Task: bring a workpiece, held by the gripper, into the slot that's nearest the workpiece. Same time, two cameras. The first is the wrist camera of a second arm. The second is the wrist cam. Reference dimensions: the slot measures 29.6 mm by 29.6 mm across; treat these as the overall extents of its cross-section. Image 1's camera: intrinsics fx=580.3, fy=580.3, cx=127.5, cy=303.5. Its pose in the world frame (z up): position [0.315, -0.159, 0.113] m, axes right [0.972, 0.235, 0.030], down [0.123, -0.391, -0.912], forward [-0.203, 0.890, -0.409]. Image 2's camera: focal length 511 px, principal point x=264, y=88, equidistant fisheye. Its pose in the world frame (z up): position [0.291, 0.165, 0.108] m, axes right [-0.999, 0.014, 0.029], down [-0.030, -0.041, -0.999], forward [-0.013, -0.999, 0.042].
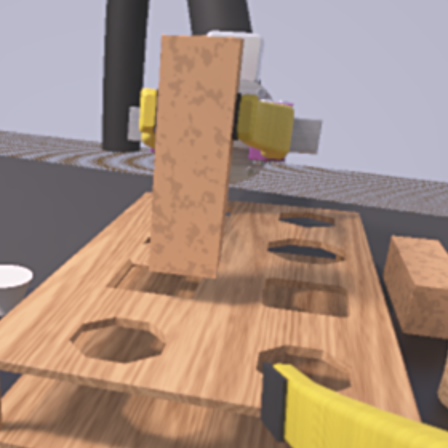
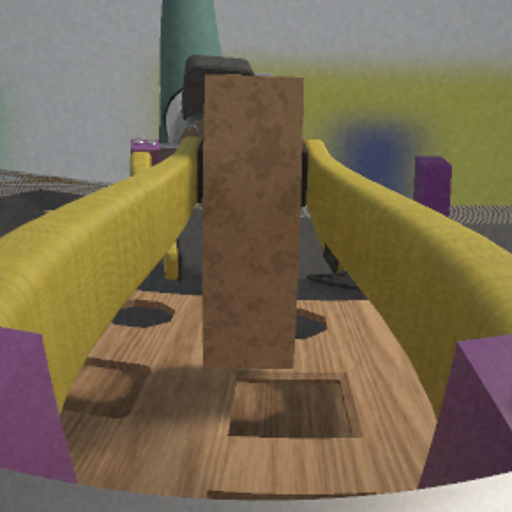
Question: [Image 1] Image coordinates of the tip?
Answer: x=186, y=263
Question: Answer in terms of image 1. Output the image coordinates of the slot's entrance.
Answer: x=160, y=277
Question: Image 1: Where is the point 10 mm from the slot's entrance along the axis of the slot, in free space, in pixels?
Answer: x=161, y=252
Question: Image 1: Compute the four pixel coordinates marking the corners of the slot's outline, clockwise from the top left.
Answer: x=133, y=260, x=204, y=269, x=191, y=296, x=111, y=285
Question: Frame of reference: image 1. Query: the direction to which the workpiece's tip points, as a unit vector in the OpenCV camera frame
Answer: [-0.04, 0.92, 0.40]
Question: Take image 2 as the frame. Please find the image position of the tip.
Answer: x=248, y=348
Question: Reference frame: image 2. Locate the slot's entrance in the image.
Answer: x=289, y=401
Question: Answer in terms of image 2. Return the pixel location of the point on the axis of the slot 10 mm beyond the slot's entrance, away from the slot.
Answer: x=291, y=370
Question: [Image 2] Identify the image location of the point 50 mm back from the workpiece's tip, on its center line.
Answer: x=252, y=170
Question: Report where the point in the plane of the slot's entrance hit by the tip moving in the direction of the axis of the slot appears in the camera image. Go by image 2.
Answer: x=247, y=380
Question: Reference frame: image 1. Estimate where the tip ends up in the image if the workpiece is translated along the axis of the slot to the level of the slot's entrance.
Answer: x=184, y=291
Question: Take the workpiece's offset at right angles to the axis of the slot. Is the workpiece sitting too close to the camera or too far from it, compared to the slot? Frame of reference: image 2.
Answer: Too far
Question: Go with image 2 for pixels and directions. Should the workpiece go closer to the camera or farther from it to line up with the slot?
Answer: Closer
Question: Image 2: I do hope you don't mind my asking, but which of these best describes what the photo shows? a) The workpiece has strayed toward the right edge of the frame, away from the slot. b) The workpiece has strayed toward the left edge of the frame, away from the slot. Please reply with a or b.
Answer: b
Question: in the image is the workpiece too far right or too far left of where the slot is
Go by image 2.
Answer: too far left
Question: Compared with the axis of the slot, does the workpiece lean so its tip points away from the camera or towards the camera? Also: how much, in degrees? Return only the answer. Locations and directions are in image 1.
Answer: 0 degrees
